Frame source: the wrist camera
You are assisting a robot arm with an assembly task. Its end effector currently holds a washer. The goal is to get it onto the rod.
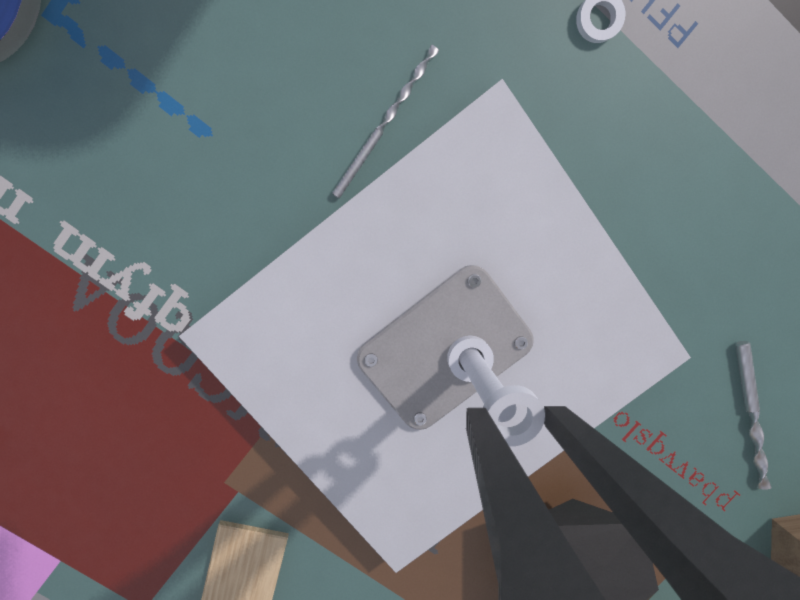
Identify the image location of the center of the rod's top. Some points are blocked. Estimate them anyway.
(502, 409)
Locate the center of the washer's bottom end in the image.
(510, 411)
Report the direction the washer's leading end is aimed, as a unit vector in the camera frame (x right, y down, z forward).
[-0.12, -0.31, 0.94]
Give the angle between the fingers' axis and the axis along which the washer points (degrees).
8.6 deg
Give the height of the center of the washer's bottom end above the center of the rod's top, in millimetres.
3.9 mm
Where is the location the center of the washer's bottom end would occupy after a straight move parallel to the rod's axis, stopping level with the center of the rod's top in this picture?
(506, 405)
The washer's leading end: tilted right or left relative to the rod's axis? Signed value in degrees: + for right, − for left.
-3.2
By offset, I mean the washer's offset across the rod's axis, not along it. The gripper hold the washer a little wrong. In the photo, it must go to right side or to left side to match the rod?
Left side
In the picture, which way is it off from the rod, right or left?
right
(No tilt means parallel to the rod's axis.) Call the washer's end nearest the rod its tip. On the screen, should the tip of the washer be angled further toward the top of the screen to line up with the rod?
No
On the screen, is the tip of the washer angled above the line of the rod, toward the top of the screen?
Yes
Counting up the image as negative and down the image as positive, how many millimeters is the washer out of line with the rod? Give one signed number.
-1.0 mm
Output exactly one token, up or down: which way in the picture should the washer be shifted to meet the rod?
down
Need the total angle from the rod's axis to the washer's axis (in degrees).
7.6 deg
